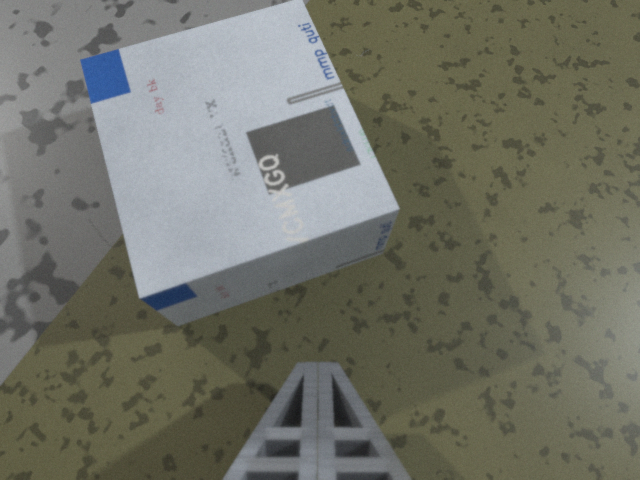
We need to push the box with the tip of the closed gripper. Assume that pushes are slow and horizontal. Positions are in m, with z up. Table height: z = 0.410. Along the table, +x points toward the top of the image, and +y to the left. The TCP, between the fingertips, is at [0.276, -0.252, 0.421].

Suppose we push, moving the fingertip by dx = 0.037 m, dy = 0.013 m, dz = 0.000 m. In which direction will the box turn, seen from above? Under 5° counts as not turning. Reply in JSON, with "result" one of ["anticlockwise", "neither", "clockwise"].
{"result": "neither"}
